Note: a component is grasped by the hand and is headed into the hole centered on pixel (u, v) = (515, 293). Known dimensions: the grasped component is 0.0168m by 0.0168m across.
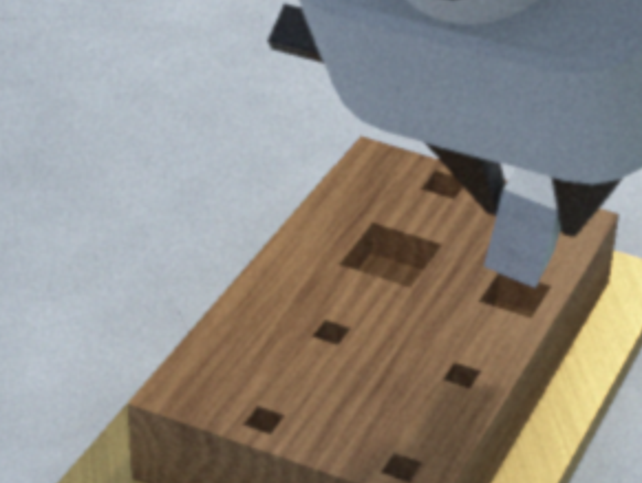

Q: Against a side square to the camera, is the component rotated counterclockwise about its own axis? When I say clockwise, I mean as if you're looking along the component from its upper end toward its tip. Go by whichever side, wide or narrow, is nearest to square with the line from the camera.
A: no
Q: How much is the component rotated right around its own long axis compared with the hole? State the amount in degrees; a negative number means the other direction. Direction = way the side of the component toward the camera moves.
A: 2.4
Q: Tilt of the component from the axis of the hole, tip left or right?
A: left
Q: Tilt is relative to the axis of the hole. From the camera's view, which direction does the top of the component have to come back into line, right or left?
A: Left
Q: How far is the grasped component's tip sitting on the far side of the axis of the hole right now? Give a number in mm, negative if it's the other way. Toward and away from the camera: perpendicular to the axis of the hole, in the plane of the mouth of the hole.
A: -17.8
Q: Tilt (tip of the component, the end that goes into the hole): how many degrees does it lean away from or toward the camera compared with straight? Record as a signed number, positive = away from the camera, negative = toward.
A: 7.1°
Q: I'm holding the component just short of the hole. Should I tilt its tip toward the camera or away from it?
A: Toward the camera.
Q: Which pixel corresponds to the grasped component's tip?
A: (519, 259)
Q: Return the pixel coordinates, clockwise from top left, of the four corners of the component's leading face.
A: (503, 232), (554, 252), (535, 287), (483, 267)
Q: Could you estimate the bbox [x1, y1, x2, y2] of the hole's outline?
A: [478, 269, 551, 318]
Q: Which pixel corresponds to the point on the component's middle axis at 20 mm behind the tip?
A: (531, 213)
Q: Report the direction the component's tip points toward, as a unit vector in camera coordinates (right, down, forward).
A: [-0.21, 0.71, 0.67]
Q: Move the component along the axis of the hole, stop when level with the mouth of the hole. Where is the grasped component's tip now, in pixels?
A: (511, 330)
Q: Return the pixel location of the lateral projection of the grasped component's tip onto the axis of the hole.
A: (522, 224)
